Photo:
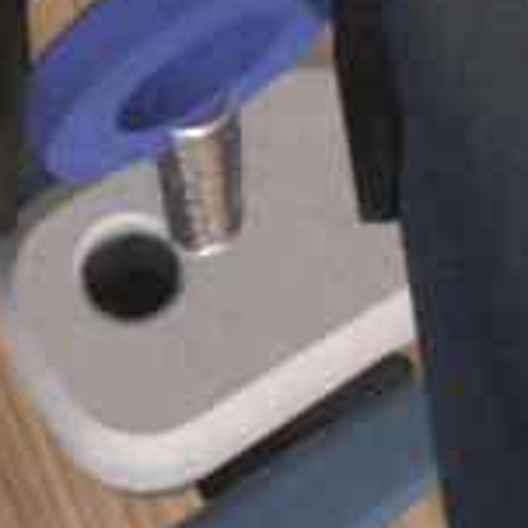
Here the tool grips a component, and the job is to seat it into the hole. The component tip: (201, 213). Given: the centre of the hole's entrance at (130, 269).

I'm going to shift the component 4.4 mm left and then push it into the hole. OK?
No. Swing the component's rear end 3 degrees down in the image, pivoting on its tip. Then make that move, and guide it straight in.

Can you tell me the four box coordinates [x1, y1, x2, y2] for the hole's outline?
[80, 221, 179, 317]

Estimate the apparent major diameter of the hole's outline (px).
99

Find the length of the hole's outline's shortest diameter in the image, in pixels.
97

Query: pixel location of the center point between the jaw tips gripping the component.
(180, 12)

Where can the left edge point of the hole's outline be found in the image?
(80, 269)

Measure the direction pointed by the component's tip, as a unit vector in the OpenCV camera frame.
[0.05, 0.32, 0.95]

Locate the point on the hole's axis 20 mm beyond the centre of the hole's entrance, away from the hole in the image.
(118, 191)

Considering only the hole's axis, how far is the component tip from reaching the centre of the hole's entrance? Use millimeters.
Hard to tell when looking along the axis: probably 2 to 18 mm. A side view would settle it.

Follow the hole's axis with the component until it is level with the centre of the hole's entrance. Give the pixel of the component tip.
(202, 262)
